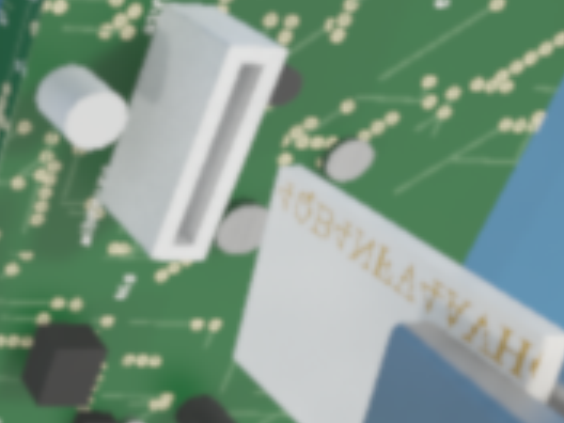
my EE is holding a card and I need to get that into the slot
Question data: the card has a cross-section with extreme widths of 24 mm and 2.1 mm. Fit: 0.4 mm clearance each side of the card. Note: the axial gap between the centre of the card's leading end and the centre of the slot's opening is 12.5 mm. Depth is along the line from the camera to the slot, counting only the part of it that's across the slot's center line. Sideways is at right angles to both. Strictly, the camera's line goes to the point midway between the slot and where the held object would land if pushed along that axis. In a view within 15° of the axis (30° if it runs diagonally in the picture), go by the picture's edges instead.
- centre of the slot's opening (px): [216, 158]
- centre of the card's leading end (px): [264, 264]
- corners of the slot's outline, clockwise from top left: [241, 62], [265, 63], [193, 246], [170, 245]
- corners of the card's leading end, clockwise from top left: [279, 165], [298, 165], [250, 356], [232, 356]
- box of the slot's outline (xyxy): [170, 62, 265, 246]
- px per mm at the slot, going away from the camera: 6.7
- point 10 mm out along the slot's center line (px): [269, 203]
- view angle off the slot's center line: 44°
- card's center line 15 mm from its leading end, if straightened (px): [362, 354]
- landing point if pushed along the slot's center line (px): [199, 204]

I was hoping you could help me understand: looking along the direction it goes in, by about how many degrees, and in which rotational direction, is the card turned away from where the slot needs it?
5° counterclockwise

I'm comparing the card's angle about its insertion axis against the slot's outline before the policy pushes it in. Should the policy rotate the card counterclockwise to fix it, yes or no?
No.

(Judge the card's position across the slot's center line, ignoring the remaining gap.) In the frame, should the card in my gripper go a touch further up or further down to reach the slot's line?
up

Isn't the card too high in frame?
No

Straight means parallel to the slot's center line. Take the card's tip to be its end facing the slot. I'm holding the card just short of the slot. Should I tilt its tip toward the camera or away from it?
Toward the camera.

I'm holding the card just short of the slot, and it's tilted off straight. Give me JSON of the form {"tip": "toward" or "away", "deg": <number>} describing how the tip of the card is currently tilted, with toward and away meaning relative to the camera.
{"tip": "away", "deg": 5}

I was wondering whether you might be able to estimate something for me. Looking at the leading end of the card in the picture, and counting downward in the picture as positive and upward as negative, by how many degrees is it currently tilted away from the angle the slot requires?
+3°

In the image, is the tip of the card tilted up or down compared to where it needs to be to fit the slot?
down
